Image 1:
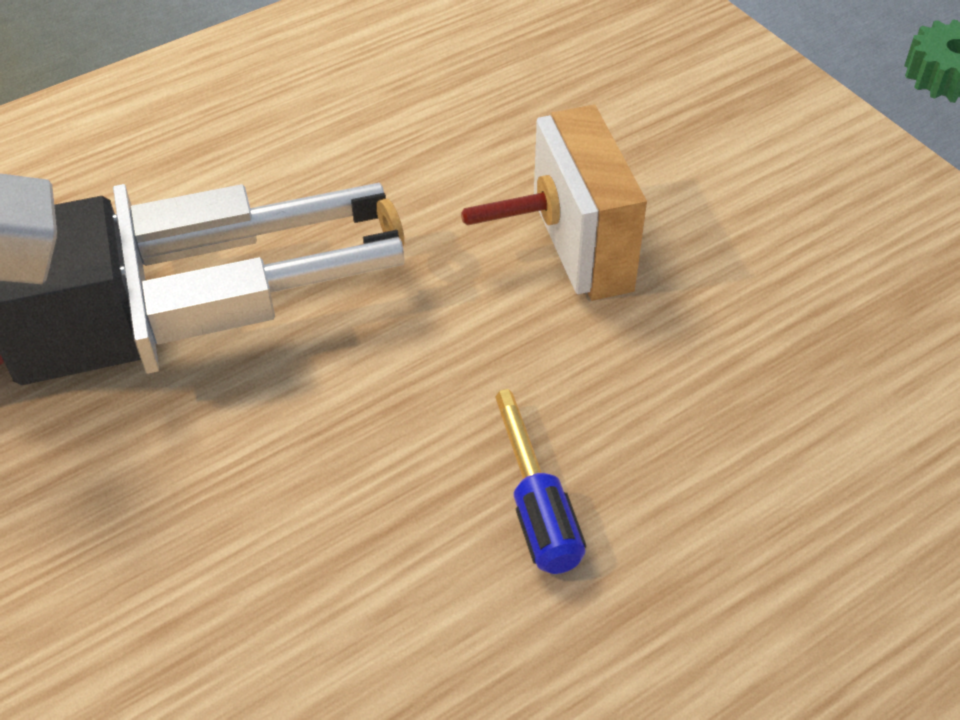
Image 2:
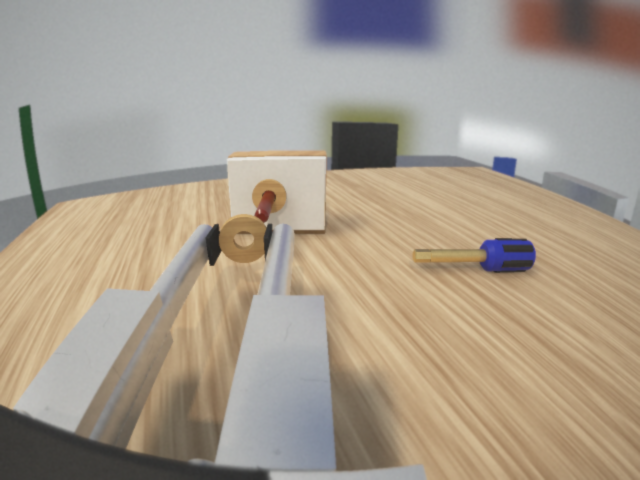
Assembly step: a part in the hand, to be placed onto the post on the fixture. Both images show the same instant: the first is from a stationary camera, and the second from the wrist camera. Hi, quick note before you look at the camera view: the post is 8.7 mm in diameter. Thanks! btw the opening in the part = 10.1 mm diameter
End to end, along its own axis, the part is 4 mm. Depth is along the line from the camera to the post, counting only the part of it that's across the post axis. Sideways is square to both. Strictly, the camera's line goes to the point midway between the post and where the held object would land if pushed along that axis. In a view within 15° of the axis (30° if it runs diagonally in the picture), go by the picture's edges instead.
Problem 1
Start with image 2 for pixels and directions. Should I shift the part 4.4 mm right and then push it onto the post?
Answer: Not yet. Swing the part's back end 8.4 degrees left and 3.9 degrees to the far side, pivoting on its leading end. Then make that move, and push it straight on.
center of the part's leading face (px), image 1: (394, 222)
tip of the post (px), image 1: (462, 217)
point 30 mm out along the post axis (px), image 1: (402, 229)
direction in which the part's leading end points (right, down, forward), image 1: [0.90, -0.33, 0.27]
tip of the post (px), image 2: (261, 217)
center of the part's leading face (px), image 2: (244, 237)
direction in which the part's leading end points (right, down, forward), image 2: [-0.16, -0.41, 0.90]
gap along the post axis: 32.5 mm
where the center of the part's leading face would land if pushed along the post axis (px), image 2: (254, 215)
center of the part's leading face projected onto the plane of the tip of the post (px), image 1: (459, 209)
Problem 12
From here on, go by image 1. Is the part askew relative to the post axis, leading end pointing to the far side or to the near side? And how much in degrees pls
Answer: far side, 6.6 degrees
